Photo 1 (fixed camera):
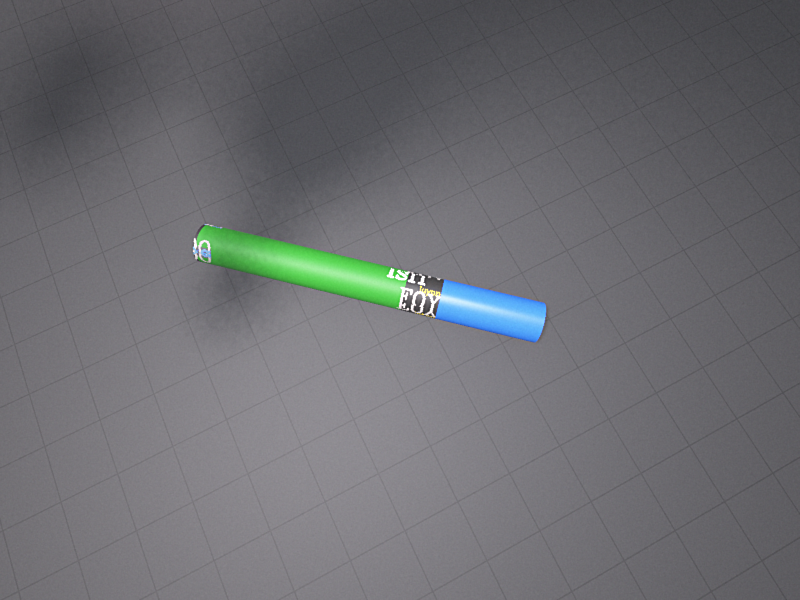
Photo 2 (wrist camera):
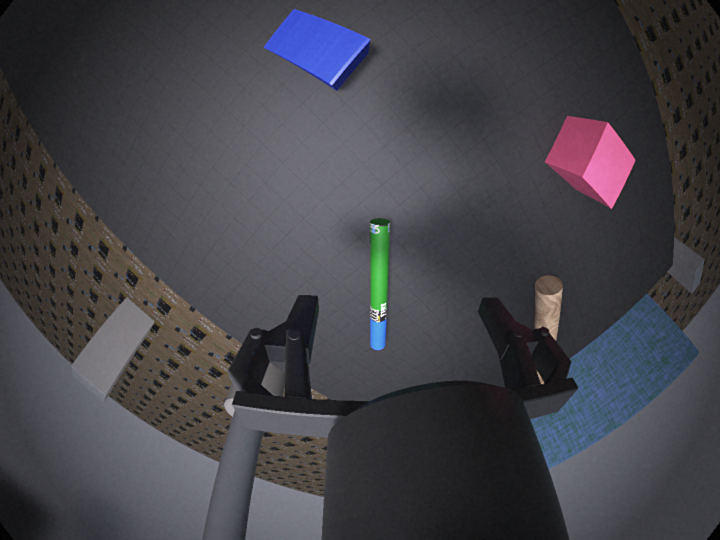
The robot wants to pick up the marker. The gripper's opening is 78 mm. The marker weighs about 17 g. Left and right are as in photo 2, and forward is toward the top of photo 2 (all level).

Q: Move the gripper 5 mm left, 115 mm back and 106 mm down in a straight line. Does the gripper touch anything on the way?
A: No.
